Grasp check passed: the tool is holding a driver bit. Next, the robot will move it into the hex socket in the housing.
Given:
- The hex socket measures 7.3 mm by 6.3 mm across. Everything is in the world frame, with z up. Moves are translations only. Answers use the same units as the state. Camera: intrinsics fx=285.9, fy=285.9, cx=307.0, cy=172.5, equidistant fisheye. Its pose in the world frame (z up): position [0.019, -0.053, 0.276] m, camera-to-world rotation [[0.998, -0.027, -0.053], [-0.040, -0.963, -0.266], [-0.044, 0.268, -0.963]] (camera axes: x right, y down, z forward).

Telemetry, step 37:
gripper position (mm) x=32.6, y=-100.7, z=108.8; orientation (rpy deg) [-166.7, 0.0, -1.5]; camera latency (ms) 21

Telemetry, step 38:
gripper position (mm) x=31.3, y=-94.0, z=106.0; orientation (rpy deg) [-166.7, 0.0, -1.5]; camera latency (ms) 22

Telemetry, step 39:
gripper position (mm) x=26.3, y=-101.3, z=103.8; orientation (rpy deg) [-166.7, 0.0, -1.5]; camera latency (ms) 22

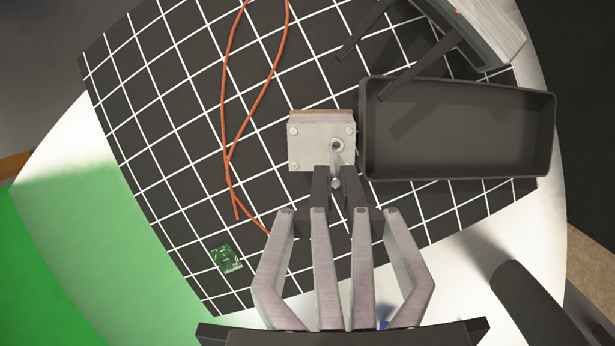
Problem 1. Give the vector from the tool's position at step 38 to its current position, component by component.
x=-5.0, y=-7.3, z=-2.2
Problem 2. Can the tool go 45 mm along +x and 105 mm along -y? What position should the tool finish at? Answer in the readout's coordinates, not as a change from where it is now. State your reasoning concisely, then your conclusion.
Now at x=26.3, y=-101.3, z=103.8
Move by x=45.0, y=-105.0, z=0.0
x: 26.3 + 45.0 = 71.3
y: -101.3 - 105.0 = -206.3
z: 103.8 + 0.0 = 103.8
Final answer: x=71.3, y=-206.3, z=103.8
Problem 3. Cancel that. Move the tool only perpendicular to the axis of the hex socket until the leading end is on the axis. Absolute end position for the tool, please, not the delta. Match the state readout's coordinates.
x=30.5, y=-99.0, z=104.2
